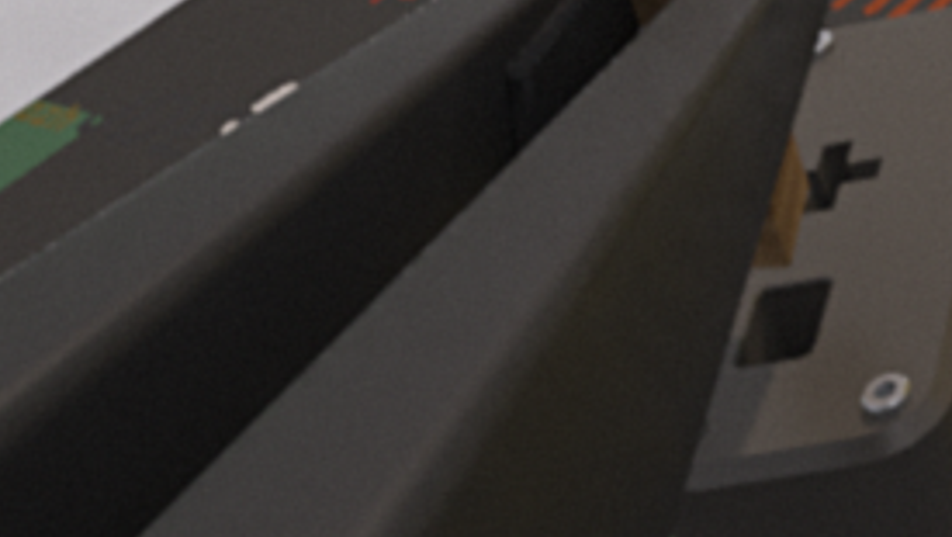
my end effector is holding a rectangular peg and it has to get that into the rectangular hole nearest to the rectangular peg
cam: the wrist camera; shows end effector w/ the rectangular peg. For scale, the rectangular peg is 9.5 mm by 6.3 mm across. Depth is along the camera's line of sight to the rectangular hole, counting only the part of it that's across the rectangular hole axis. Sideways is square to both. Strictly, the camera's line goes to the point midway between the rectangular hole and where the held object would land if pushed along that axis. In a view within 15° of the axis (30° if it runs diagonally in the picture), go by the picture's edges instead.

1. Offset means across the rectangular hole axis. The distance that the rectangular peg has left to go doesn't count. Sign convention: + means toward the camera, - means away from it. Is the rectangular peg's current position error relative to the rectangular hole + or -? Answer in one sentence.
The error is -.
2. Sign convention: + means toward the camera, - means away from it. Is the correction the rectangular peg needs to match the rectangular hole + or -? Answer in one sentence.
The correction is +.
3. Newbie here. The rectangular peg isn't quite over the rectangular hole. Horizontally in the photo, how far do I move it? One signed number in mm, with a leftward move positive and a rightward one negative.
+2.0 mm
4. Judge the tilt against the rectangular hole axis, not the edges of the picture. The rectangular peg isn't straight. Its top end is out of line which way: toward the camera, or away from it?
toward
